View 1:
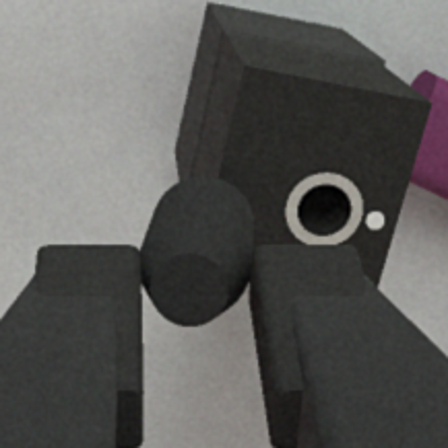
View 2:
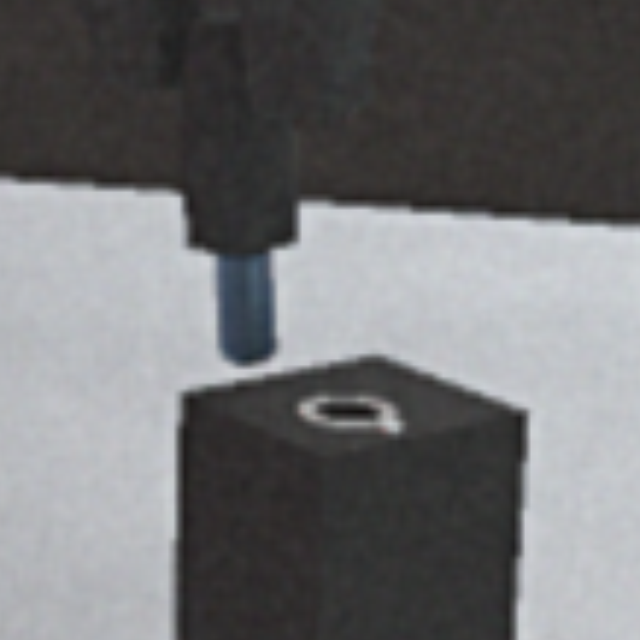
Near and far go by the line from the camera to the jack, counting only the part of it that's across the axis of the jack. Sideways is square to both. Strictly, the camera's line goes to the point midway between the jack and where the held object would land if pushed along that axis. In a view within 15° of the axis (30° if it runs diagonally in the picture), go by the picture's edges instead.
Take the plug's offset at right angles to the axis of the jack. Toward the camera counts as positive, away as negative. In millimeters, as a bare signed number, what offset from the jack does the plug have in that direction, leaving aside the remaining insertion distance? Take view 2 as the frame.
-10

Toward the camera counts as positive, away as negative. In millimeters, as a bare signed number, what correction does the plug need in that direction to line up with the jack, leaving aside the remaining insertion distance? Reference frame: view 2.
10

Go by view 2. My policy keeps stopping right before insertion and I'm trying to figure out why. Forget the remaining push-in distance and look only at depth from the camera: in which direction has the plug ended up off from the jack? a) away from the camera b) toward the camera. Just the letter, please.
a

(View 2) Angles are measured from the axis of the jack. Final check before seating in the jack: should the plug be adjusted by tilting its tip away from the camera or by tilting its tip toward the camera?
It should be adjusted by tilting its tip 4° away from the camera.

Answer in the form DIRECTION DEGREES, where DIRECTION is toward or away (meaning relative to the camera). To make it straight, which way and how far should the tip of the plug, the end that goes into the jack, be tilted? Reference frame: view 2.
away 4

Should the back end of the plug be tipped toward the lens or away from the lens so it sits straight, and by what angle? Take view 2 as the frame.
Toward the lens, 4°

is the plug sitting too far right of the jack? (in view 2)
no

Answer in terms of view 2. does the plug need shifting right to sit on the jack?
yes

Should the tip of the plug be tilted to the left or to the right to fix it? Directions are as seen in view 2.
The tip should be tilted to the left.

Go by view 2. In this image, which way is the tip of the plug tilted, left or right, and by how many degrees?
Right, 5 degrees
